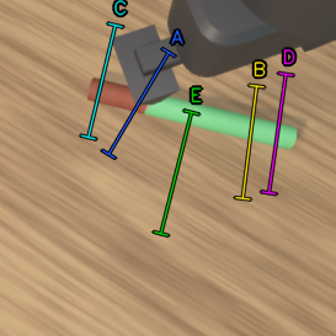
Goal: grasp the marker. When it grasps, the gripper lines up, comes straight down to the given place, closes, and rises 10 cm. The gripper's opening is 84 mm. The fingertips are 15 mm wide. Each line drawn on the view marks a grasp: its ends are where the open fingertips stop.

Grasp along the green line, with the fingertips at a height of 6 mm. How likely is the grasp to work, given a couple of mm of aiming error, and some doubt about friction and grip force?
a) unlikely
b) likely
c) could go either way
a
